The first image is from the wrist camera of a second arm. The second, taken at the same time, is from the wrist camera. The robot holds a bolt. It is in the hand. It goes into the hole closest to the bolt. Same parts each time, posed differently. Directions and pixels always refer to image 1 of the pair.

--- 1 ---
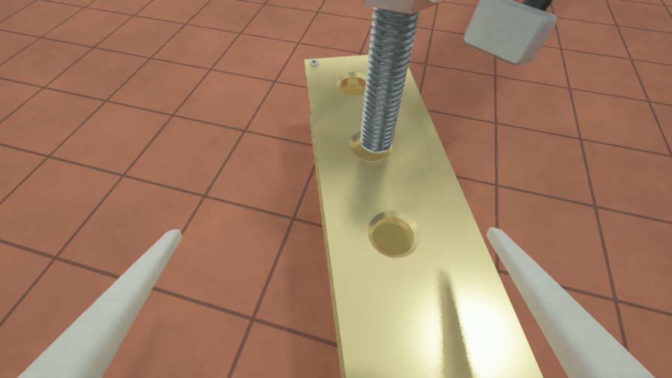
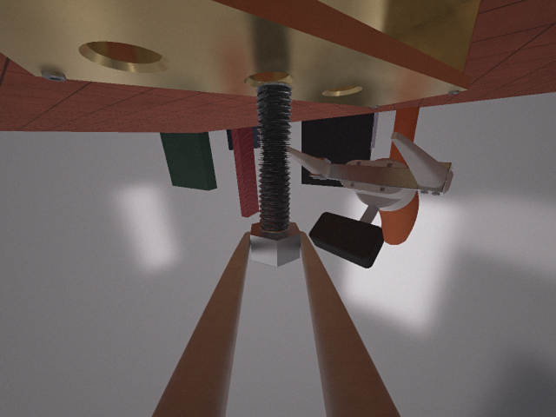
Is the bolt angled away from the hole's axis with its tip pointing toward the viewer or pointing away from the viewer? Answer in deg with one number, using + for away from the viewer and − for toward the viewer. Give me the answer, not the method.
-4
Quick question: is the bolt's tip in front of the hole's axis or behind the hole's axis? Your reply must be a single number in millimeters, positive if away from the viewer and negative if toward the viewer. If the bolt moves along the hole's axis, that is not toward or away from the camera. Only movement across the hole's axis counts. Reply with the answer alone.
-0.3
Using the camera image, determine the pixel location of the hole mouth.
(370, 145)
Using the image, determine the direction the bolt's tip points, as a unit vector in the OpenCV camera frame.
[-0.01, 0.62, 0.78]

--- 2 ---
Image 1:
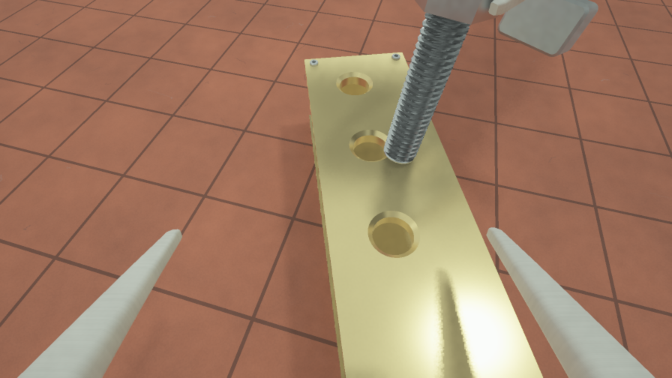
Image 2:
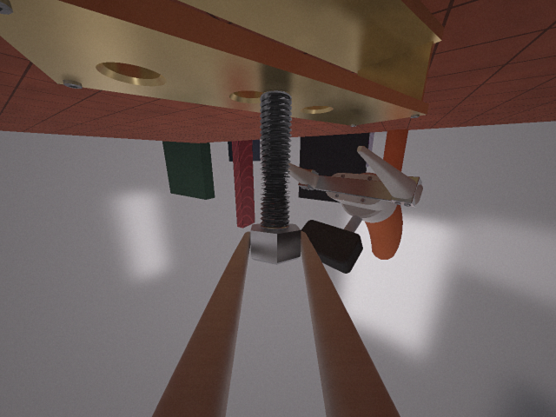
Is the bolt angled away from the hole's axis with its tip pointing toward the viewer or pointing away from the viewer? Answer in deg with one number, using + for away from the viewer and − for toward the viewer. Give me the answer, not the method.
-8
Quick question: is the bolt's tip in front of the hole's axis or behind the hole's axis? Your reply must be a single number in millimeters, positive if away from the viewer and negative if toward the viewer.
-2.9
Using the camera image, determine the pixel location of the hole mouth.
(370, 145)
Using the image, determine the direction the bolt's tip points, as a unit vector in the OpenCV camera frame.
[-0.12, 0.65, 0.75]

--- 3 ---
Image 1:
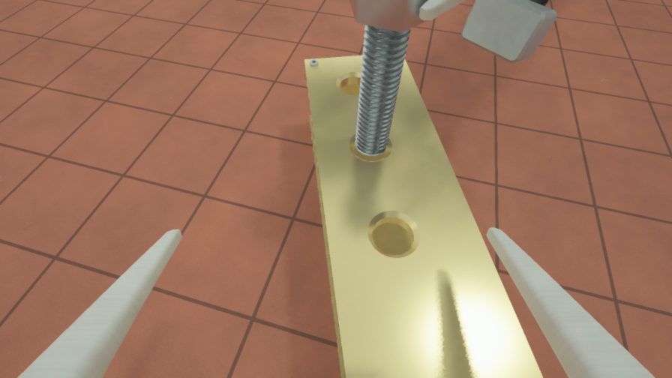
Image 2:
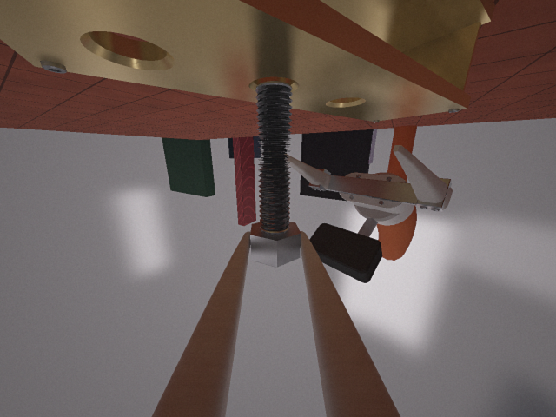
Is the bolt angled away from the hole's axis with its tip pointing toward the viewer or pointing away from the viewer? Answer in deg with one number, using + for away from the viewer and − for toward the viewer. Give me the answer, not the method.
0
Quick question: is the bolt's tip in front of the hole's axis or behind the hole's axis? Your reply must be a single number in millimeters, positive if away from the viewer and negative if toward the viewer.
0.0
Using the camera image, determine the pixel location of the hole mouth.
(370, 145)
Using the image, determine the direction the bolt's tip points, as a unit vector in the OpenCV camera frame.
[-0.01, 0.56, 0.83]

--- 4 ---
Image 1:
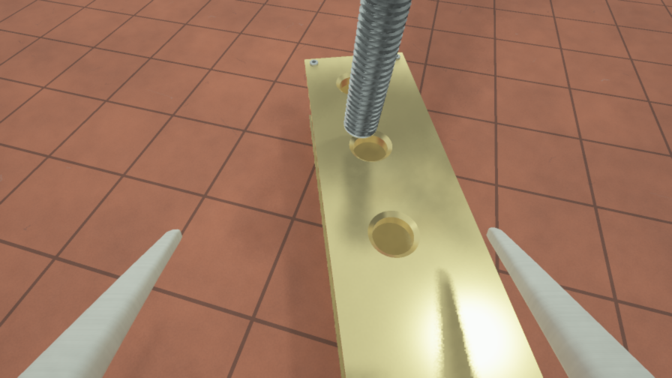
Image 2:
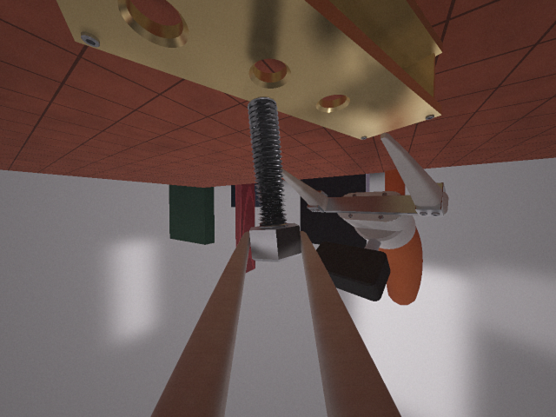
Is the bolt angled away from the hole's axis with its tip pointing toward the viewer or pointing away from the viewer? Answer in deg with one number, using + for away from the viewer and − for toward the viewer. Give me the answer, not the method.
3
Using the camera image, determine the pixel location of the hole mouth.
(370, 145)
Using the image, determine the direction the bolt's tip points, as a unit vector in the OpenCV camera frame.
[-0.07, 0.51, 0.86]
